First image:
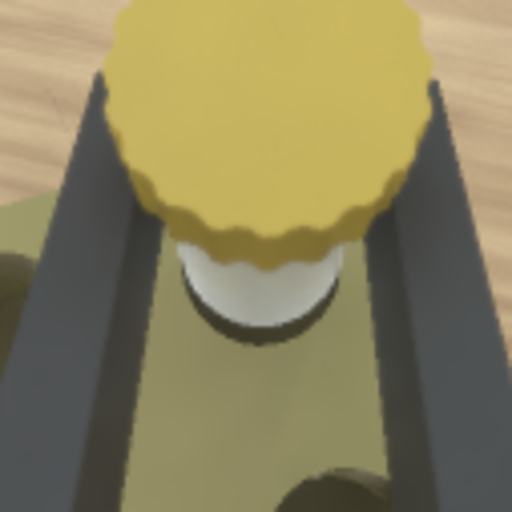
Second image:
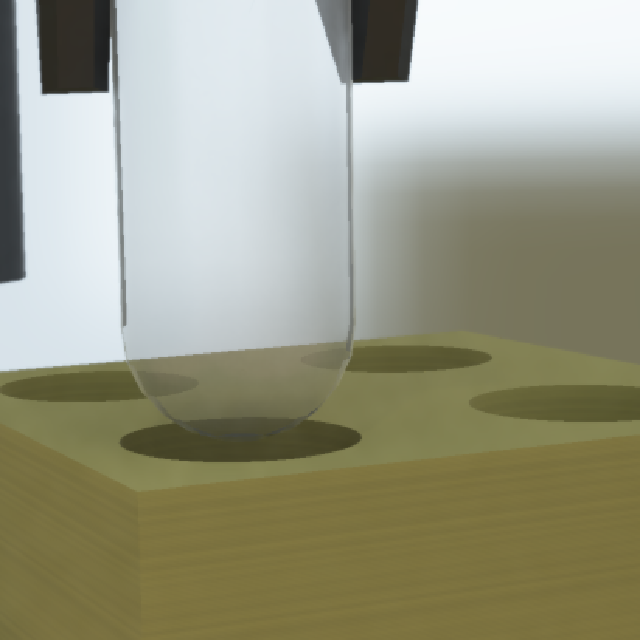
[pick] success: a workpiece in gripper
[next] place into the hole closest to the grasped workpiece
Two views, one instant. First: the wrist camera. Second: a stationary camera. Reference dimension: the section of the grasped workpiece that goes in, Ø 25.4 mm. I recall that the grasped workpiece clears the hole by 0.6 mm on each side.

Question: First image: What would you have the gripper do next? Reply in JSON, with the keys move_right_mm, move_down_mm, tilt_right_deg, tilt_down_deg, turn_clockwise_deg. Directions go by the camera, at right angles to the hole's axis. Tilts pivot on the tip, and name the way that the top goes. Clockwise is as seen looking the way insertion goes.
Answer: {"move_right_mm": 0.0, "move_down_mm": 0.3, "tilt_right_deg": 0, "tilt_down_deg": 0, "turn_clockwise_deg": 0}
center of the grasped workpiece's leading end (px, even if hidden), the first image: [261, 254]
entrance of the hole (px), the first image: [261, 256]
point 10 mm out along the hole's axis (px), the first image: [262, 241]
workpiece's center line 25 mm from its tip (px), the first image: [262, 213]
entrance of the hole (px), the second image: [239, 438]
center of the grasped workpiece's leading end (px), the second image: [240, 437]
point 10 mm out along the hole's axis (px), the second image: [237, 348]
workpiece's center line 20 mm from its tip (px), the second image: [235, 256]
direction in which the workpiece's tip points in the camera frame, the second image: [0.04, 0.99, 0.16]
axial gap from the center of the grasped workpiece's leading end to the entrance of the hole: 0 mm
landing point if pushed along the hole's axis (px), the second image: [240, 438]
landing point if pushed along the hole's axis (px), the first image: [261, 254]
